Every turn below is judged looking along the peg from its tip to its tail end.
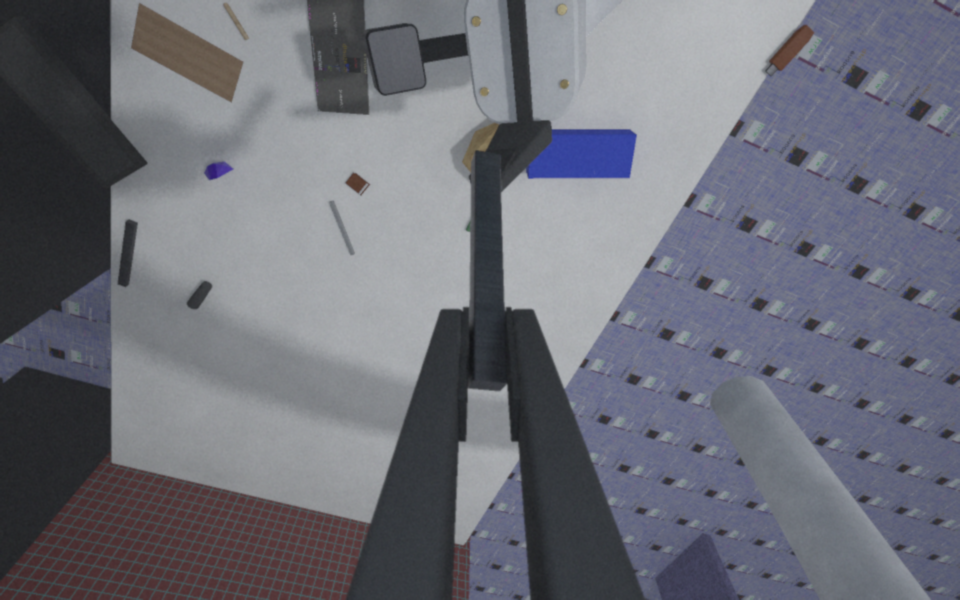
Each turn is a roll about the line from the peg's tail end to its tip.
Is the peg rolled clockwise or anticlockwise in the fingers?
Anticlockwise
